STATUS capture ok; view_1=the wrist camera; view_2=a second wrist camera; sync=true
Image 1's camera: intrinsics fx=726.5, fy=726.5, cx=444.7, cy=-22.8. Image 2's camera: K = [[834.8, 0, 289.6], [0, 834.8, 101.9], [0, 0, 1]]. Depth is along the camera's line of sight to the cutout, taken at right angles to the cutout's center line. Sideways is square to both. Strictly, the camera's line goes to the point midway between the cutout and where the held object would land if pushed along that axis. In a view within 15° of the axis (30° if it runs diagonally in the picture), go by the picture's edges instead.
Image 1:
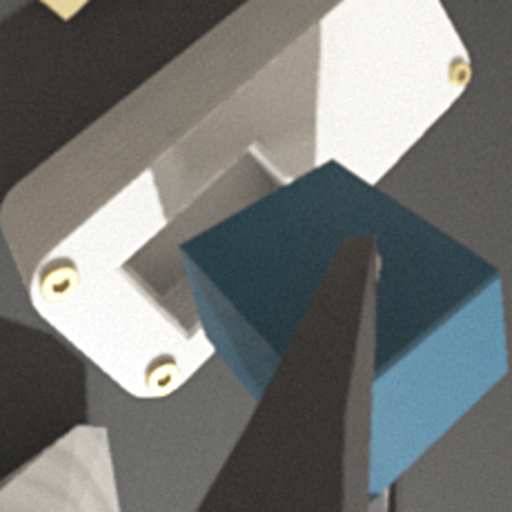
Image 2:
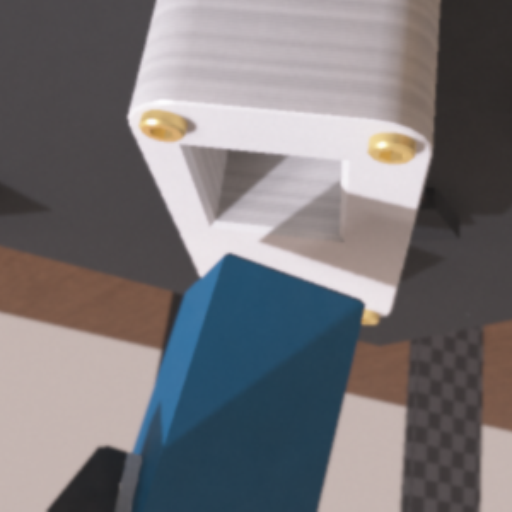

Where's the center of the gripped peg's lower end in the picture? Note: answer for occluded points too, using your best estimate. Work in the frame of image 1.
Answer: [269, 242]

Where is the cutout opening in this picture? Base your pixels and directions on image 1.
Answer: [224, 237]

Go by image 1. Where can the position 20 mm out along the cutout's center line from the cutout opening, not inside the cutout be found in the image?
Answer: [267, 278]

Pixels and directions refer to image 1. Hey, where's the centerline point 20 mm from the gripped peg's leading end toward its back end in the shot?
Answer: [329, 296]

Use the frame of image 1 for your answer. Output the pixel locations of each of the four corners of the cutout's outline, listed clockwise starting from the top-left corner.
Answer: [120, 267], [258, 141], [312, 211], [189, 335]

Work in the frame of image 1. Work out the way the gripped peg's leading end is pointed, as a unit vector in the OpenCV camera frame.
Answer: [-0.68, -0.21, 0.70]

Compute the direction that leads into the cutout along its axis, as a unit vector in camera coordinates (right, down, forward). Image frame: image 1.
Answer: [-0.63, -0.10, 0.77]

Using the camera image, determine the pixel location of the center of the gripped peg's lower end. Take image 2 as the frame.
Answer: [268, 294]

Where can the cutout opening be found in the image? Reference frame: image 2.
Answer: [270, 198]

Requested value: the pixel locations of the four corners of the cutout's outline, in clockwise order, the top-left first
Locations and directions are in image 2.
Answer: [186, 147], [341, 162], [339, 239], [214, 226]

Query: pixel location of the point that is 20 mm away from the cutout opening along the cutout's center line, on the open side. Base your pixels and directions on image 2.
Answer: [252, 323]

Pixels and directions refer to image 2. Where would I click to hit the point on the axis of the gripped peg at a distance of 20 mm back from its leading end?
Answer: [230, 424]

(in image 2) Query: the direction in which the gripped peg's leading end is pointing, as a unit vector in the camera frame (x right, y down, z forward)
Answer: [0.26, -0.86, 0.44]

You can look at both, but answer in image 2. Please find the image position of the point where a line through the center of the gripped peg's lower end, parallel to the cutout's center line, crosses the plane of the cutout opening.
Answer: [279, 209]

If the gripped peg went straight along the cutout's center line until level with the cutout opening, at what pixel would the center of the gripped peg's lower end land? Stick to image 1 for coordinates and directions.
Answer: [239, 215]

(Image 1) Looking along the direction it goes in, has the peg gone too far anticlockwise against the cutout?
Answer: No

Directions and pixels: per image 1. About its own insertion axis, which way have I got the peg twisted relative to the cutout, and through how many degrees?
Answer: Clockwise, through 19 degrees.

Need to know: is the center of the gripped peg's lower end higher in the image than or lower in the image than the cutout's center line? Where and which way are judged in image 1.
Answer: Higher

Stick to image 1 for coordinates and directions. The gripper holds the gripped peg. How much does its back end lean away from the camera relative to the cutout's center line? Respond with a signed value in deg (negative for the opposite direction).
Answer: +8

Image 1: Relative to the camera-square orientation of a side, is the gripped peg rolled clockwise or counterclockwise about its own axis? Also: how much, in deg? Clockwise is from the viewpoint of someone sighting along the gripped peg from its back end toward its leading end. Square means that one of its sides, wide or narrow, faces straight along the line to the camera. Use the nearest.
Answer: 25° clockwise
